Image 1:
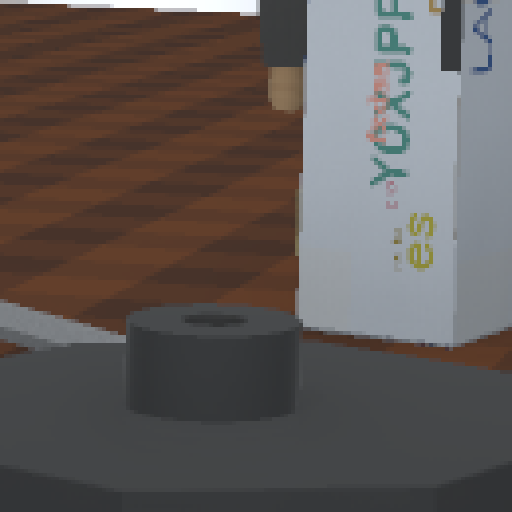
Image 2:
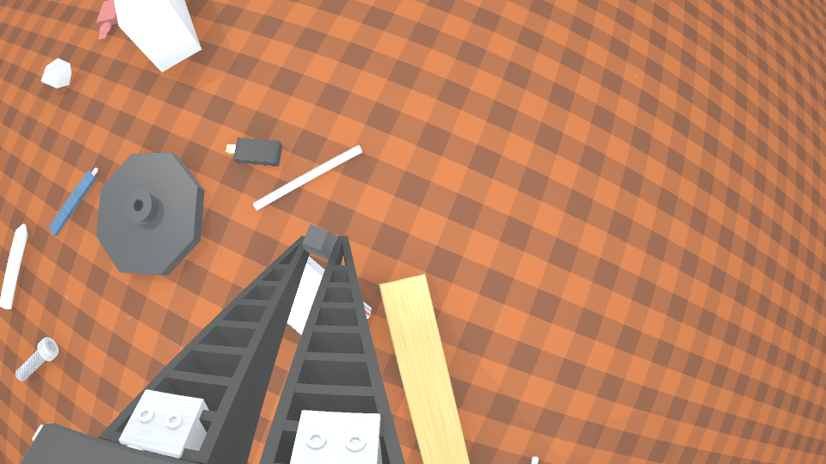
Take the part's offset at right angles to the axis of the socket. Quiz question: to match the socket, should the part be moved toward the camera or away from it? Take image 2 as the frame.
Away from it
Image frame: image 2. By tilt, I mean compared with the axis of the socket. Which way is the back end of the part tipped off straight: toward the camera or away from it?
The back end is tipped toward the camera.
